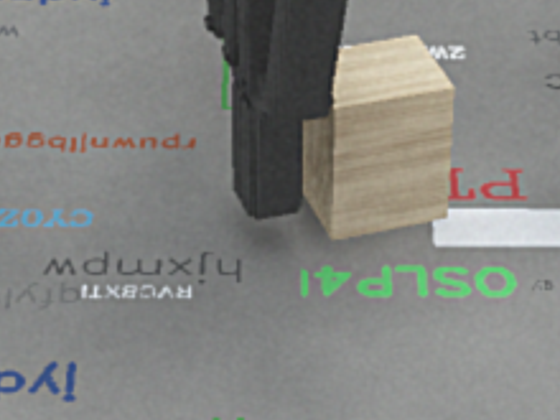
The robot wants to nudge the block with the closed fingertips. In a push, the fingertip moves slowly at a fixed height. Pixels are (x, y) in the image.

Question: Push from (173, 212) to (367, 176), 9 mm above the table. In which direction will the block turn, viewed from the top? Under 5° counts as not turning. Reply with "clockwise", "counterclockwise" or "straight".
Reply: straight
